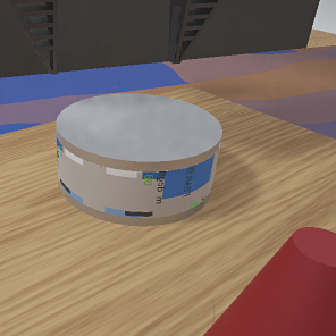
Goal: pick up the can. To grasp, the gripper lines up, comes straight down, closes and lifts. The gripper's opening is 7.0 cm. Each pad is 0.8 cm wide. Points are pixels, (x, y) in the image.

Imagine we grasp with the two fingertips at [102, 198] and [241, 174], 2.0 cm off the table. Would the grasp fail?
Yes.
